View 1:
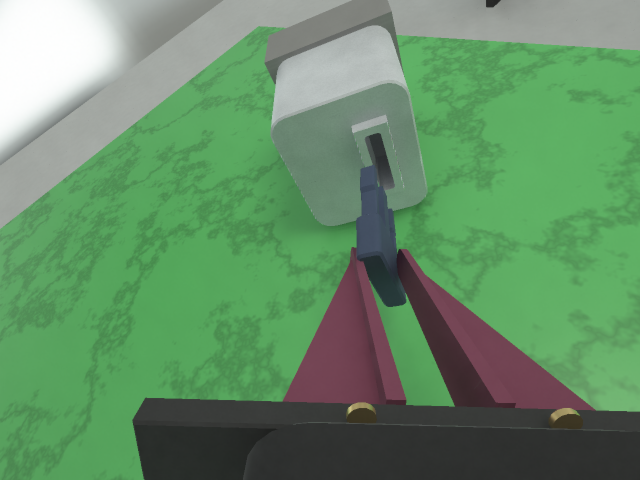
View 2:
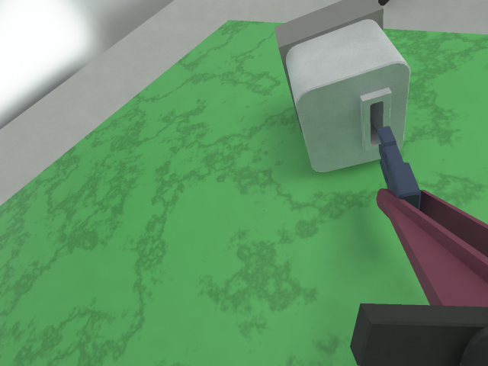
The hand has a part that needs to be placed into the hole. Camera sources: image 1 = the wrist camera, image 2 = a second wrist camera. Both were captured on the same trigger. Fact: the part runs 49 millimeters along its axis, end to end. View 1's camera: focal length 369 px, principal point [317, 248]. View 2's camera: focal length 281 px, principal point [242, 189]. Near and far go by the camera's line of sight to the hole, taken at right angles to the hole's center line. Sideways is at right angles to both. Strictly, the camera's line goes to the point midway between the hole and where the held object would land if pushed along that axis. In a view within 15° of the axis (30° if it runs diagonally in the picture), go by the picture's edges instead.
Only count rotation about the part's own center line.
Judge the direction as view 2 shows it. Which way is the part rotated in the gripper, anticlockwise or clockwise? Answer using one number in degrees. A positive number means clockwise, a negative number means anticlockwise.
-25
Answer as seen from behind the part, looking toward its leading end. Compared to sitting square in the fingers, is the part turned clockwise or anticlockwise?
anticlockwise
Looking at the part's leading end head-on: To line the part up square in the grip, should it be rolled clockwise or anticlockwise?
anticlockwise
